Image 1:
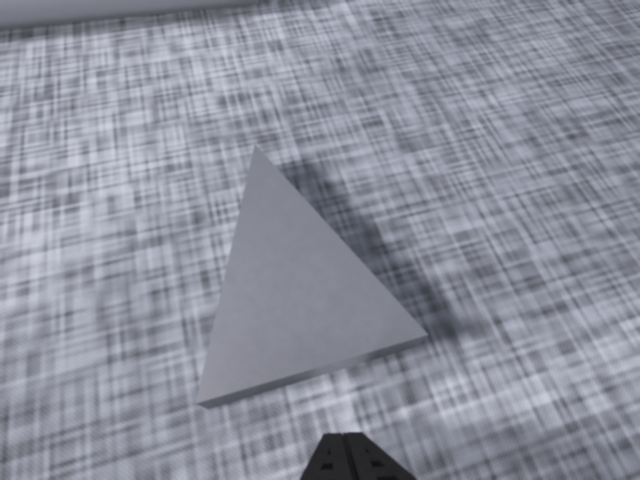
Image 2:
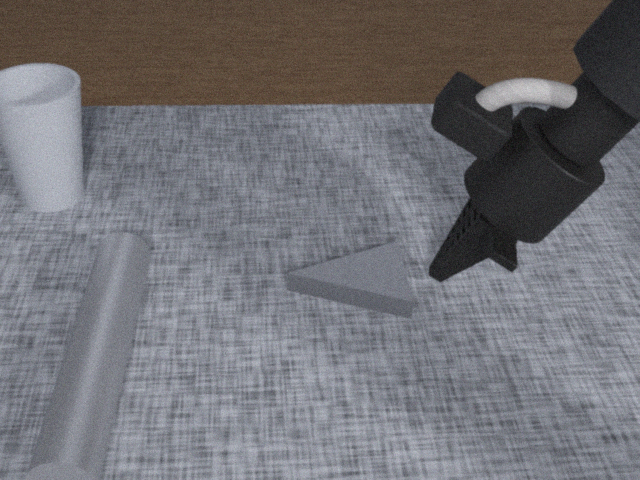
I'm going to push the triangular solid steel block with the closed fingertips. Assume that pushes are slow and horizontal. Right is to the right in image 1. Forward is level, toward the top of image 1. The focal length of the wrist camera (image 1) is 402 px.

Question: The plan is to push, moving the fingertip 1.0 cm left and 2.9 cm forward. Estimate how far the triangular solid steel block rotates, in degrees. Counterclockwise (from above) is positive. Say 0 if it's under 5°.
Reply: 0
